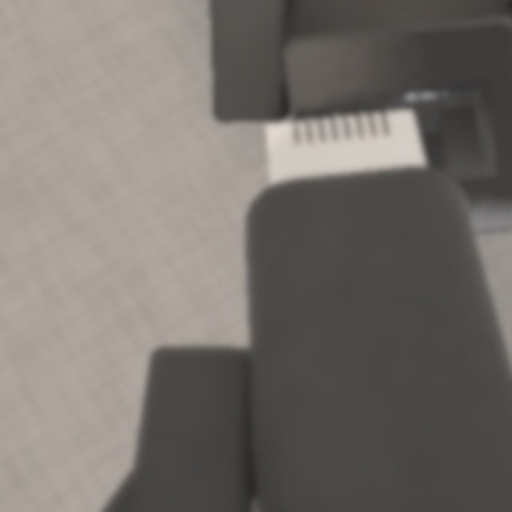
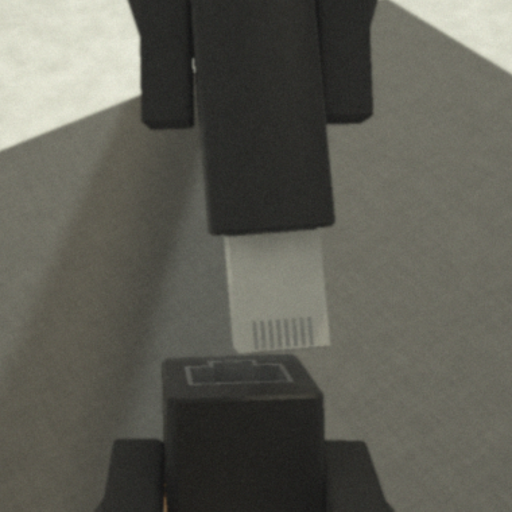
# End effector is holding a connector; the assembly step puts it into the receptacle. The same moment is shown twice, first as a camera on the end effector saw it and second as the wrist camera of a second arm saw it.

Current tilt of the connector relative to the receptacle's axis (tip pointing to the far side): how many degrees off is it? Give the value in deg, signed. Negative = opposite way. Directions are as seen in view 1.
-7
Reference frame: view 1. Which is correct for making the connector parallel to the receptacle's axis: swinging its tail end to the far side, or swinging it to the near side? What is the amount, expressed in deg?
7° to the near side
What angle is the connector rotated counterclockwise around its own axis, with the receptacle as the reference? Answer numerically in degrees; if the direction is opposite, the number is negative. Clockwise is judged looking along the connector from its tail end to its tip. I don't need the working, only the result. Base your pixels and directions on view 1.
-1
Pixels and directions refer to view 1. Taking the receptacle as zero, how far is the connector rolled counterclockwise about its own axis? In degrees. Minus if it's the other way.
-1
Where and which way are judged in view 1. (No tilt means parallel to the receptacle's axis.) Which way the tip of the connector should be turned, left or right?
It should be turned to the right.
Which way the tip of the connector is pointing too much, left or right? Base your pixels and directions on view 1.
It points too much to the left.
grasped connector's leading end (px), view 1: (342, 153)
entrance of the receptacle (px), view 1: (411, 136)
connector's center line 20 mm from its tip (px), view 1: (364, 293)
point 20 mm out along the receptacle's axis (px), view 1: (425, 239)
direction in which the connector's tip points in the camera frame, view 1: [-0.03, -0.31, 0.95]
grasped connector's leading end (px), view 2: (280, 347)
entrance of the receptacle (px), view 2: (237, 374)
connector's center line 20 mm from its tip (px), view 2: (266, 193)
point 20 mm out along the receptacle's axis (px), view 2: (234, 220)
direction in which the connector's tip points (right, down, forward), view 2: [0.08, 0.99, -0.10]
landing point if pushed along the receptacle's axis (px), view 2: (280, 373)
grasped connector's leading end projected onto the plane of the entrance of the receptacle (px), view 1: (341, 138)
